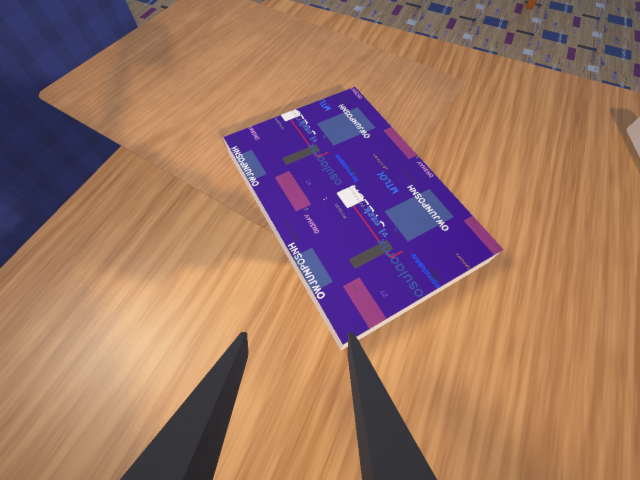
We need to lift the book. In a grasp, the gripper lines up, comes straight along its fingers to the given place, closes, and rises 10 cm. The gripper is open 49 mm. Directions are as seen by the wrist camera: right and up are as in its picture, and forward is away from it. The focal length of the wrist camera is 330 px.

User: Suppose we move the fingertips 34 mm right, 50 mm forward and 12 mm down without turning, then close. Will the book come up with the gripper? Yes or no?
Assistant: No

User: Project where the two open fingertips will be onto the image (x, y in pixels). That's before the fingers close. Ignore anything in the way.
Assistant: (317, 337) and (393, 337)
